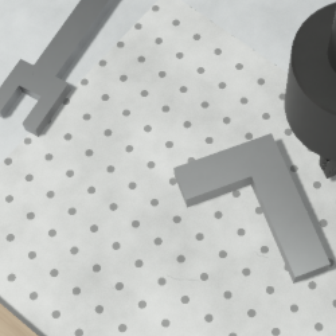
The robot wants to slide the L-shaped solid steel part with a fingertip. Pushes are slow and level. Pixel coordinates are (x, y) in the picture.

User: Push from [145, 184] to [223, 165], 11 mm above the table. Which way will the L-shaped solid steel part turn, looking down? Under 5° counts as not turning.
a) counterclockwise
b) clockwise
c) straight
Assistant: b
